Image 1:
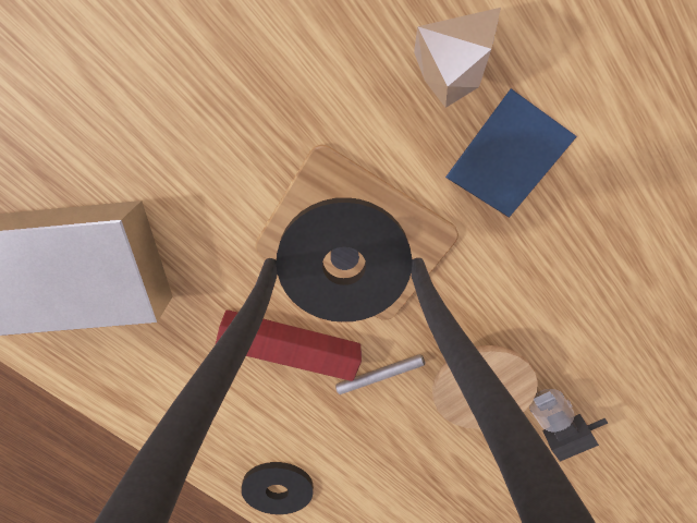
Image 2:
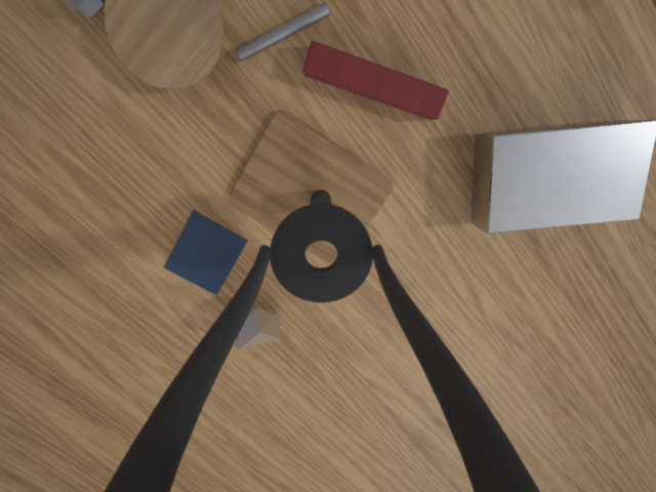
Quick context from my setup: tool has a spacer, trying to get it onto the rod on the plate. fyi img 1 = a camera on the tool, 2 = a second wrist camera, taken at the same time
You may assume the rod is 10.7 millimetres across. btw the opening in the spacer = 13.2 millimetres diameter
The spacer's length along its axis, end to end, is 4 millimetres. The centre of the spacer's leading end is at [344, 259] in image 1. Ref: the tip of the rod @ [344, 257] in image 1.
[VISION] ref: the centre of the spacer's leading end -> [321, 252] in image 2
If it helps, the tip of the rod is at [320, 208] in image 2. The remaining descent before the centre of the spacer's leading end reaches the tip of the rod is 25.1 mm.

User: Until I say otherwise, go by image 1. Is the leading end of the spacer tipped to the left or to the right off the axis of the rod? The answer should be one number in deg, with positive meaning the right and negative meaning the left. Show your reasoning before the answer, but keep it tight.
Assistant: Leading end at [344, 259]
10 mm back along its center line: [344, 275]
If it were straight, that would be at [344, 275]
The difference has a component of 0.0 px to the right
At about 3.44 px/mm, that's 0.0 / 3.44 = 0.0 mm
Its rear end leans asin(0.0 / 10) = 0° that way
Answer: 0

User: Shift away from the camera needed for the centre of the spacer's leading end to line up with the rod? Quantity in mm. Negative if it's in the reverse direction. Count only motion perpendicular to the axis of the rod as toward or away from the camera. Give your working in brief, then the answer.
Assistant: Image 1: leading end at [344, 259], rod at [344, 257]
Image 2: leading end at [321, 252], rod at [320, 208]
Let g be the gap along the axis, d the offset away from image 1's camera, and s the offset to the right in image 1
s ≈ -0.2 mm
In image 1 it looks 0.7 mm out along the axis: 0.46 g + 0.89 d = 0.7
In image 2 it looks 17.7 mm out along the axis: 0.22 g - 0.97 d + 0.01 s = 17.7
Solving: g = 25.6 mm, d = -12.4 mm
Answer: 12.4
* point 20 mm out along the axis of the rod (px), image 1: [344, 285]
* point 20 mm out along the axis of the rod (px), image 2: [320, 219]
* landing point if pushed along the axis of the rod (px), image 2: [321, 234]
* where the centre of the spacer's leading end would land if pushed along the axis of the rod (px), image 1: [344, 226]

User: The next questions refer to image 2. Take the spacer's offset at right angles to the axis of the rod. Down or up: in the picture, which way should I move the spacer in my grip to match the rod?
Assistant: up

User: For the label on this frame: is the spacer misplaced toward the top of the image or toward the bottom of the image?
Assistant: Bottom
